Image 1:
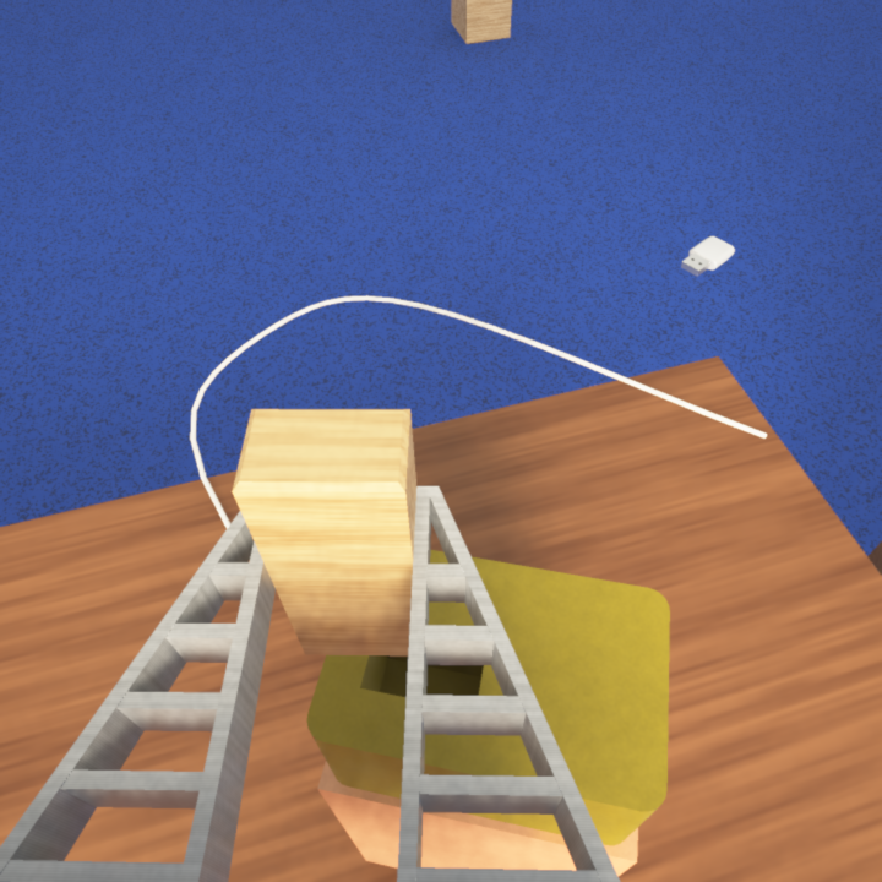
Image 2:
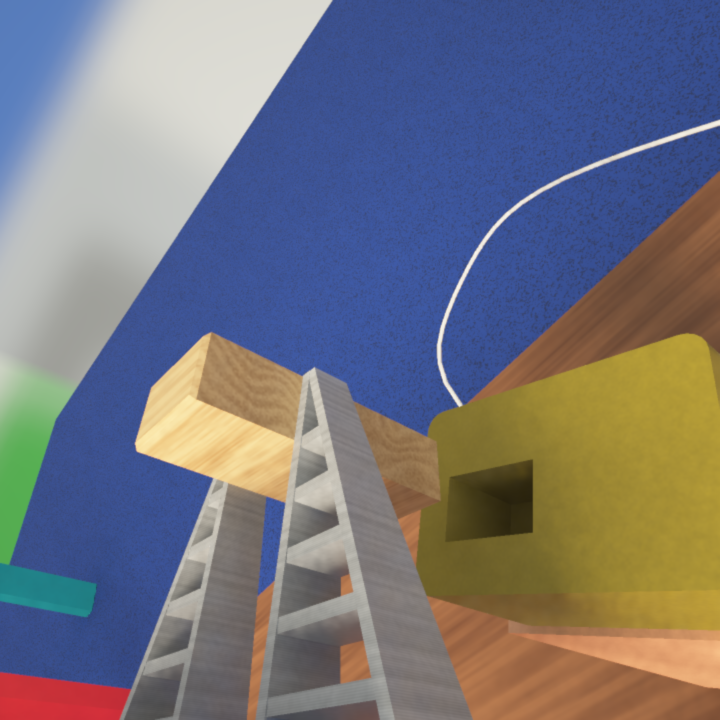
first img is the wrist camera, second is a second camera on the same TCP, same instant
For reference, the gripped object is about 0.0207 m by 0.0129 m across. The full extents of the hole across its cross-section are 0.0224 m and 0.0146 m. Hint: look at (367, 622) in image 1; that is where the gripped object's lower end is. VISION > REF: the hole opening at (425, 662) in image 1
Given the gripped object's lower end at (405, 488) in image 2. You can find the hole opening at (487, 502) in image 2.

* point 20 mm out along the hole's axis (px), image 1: (421, 619)
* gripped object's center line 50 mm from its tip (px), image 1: (327, 459)
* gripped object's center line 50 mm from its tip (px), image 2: (185, 398)
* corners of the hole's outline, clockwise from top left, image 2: (449, 477), (532, 459), (533, 532), (445, 542)
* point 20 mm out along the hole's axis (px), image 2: (418, 472)
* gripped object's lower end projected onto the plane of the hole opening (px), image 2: (450, 507)
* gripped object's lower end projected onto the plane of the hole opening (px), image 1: (374, 651)

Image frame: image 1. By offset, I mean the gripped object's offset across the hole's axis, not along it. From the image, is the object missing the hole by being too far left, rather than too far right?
Yes

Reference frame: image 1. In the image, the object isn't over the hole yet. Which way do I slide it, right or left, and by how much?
Right, 9.4 mm

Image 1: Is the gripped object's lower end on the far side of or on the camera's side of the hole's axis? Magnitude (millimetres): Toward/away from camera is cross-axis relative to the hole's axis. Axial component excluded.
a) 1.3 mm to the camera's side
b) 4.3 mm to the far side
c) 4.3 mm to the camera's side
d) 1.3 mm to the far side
b

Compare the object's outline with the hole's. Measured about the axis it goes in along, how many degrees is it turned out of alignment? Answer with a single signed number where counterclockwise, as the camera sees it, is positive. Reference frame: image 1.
+11 degrees
